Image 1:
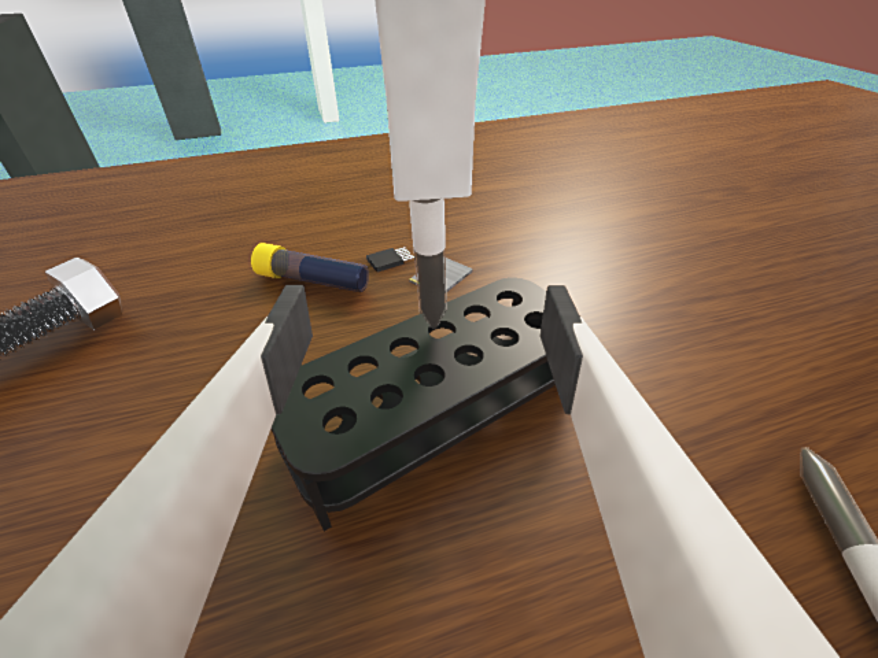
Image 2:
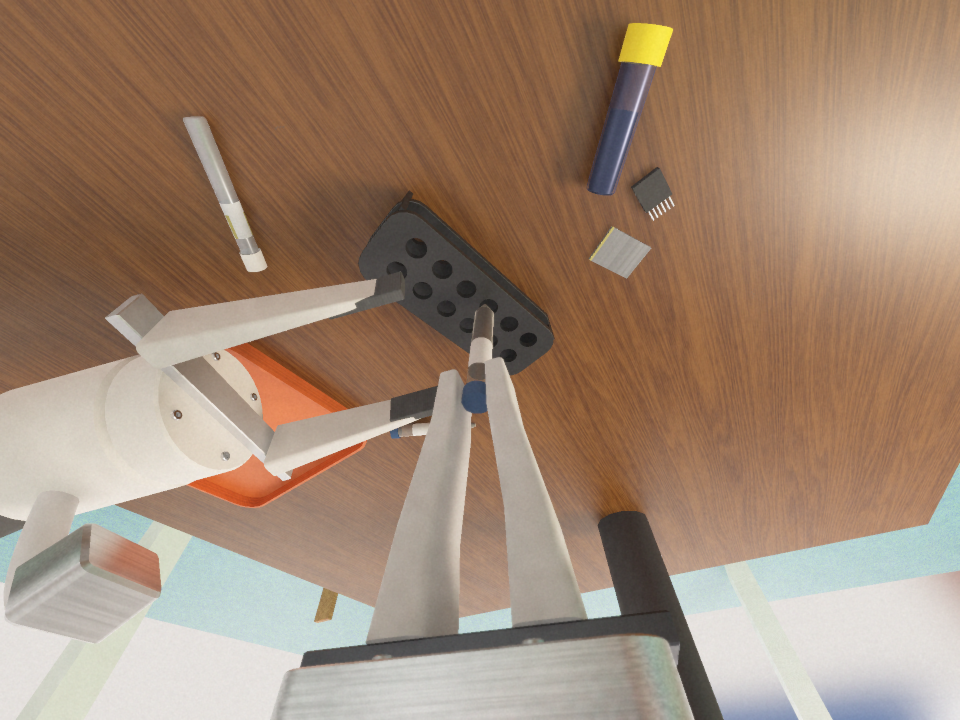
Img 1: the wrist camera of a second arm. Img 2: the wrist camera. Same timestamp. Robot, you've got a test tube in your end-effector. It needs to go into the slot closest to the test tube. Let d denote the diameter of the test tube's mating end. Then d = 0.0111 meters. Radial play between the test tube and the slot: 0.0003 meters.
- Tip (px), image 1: (433, 326)
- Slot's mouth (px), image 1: (442, 329)
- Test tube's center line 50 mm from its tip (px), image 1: (427, 219)
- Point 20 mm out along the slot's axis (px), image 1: (441, 290)
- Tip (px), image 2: (485, 306)
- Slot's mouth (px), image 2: (488, 307)
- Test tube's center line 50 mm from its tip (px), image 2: (480, 358)
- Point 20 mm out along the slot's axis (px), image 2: (489, 325)
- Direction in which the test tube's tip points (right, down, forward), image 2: [0.06, -0.64, 0.77]
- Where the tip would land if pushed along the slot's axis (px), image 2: (484, 303)
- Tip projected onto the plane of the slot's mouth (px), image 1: (434, 332)
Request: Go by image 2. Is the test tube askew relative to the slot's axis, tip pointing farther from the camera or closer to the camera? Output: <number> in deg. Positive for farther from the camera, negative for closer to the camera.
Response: +1
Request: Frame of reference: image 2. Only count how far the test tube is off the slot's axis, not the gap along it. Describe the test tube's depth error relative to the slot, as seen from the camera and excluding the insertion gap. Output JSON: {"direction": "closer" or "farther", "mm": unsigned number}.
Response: {"direction": "closer", "mm": 3.0}
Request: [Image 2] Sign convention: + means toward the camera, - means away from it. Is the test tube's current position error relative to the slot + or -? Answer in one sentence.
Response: The error is +.
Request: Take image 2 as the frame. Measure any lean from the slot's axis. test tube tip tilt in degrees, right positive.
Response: 4
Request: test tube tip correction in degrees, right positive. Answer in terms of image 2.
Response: -4
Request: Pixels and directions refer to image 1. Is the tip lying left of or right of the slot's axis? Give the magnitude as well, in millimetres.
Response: Left, 3.3 mm
